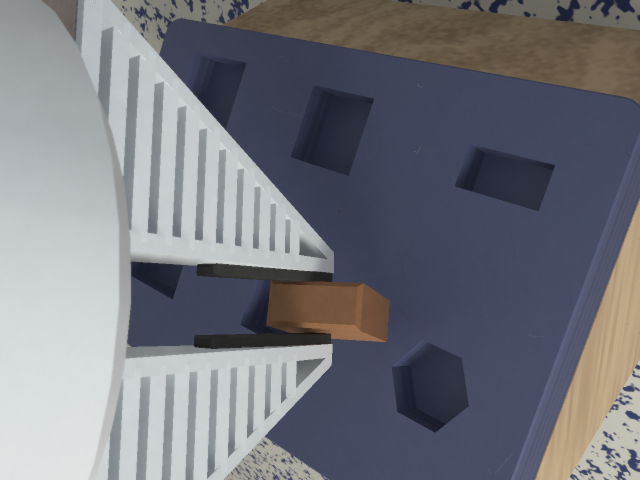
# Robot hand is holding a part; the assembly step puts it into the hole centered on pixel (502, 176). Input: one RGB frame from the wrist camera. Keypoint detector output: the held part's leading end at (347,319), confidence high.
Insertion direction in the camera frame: [0.58, 0.12, 0.81]
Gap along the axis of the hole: 7.9 mm
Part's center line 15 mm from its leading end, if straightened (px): (306,318)
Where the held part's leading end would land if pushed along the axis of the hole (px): (366,320)
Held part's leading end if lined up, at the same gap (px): (488,168)

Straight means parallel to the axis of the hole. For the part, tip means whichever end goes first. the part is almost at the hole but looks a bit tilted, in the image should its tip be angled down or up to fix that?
its tip should be angled up.

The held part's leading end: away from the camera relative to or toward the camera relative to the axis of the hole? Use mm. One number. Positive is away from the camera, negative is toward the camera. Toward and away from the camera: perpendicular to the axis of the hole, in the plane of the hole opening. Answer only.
23.7

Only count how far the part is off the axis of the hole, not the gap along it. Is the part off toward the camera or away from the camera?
away from the camera

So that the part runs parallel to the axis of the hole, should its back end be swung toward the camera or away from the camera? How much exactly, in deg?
16 degrees away

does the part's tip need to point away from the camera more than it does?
no

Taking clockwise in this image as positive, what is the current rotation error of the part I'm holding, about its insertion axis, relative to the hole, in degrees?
-20°

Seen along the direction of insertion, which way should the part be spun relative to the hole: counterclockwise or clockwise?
It should be spun clockwise.
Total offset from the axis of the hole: 43.6 mm
